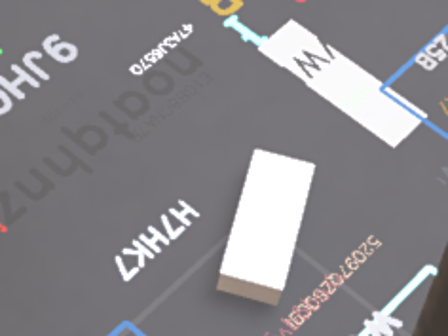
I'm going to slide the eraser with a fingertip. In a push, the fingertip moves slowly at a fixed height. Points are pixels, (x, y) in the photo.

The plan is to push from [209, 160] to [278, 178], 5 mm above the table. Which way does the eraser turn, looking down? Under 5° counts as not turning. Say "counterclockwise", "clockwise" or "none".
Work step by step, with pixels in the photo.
In the photo, it goes mostly right.
The center of mass is at [266, 226].
The push's line passes above the center of mass.
Pushing right, above the center of mass, turns it clockwise.
Answer: clockwise
